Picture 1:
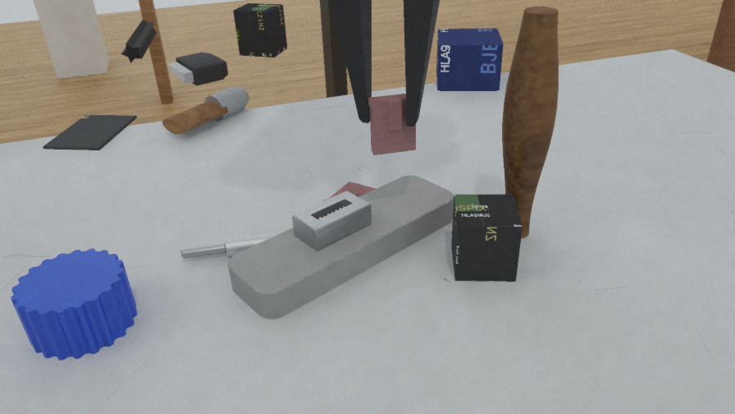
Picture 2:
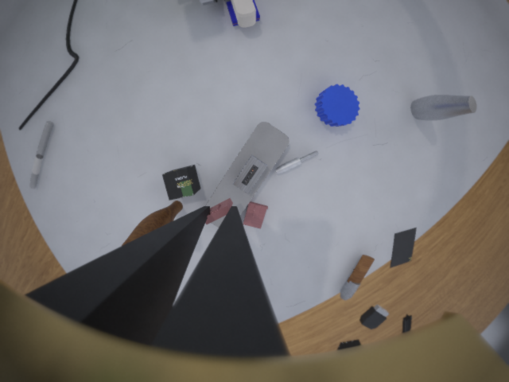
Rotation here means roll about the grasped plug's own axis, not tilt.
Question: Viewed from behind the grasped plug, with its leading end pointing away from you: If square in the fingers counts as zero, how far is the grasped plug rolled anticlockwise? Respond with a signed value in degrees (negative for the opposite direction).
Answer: 27.7
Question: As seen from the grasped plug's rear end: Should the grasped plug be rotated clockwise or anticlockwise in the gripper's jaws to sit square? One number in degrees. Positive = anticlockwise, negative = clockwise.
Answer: -27.7
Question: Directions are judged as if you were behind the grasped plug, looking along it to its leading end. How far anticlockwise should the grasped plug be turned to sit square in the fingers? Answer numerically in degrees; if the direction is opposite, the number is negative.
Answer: -27.7
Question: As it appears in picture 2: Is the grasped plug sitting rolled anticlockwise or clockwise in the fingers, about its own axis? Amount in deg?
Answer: 27.7 degrees anticlockwise
